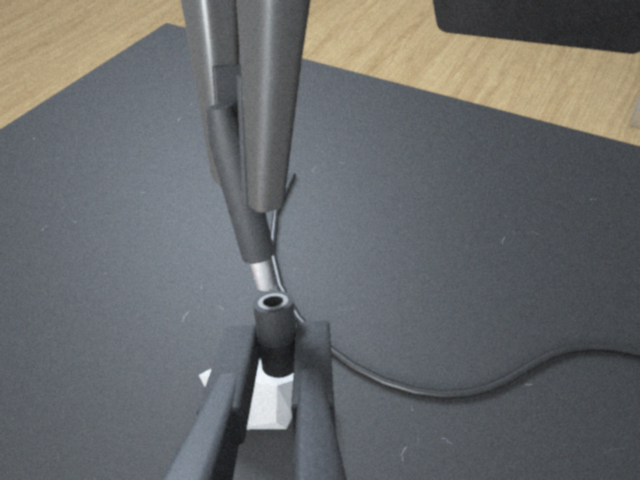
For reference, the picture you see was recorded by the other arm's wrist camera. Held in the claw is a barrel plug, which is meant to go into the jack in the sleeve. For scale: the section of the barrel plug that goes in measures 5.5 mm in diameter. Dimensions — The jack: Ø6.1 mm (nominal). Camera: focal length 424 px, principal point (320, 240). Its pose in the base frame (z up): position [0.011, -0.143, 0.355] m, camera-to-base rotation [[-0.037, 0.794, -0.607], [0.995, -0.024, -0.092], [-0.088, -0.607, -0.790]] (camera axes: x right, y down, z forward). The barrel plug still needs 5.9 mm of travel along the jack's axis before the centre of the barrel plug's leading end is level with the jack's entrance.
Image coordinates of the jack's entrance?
(273, 301)

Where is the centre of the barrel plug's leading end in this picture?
(266, 286)

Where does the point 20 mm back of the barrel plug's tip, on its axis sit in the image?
(250, 224)

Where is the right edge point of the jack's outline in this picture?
(283, 299)

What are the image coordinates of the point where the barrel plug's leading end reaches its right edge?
(273, 285)

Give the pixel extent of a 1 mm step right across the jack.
3.5

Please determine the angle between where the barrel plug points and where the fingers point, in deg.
11

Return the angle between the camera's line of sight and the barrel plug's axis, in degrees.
54

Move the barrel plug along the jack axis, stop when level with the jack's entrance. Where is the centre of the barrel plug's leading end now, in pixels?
(269, 304)

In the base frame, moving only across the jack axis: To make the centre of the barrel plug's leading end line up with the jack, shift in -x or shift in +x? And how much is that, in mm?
1.5 mm -x

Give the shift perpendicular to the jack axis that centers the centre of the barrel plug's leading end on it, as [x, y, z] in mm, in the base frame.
[-1.5, 0.9, -0.8]

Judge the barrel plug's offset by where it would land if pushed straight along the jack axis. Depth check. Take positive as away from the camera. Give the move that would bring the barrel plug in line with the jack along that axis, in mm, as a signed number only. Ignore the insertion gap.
+1.4

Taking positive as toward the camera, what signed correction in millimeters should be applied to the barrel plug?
-1.4 mm

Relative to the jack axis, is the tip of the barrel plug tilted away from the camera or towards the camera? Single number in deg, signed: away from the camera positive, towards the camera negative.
7

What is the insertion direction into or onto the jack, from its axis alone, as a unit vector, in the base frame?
[0.48, 0.00, -0.88]
